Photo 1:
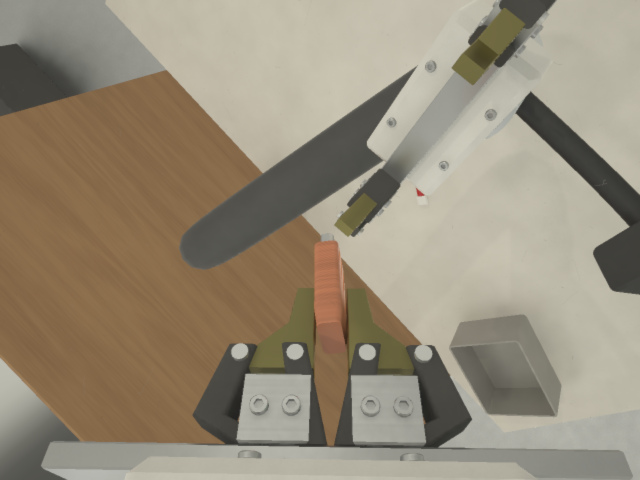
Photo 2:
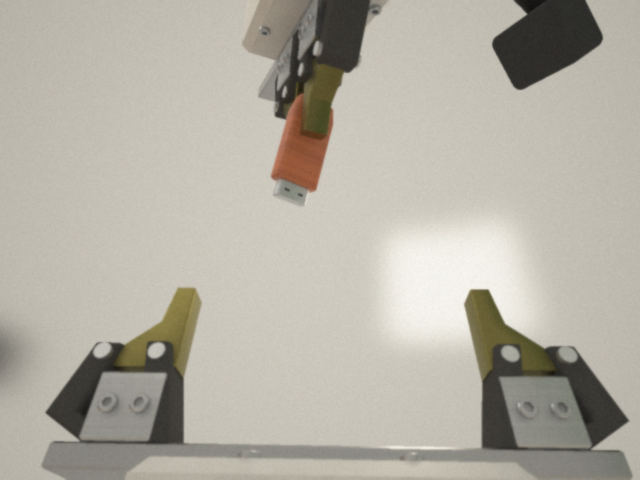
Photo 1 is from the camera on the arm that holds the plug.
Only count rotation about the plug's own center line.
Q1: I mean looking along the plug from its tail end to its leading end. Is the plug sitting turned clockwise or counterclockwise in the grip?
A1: counterclockwise
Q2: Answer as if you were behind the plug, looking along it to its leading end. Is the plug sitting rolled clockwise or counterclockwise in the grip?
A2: counterclockwise
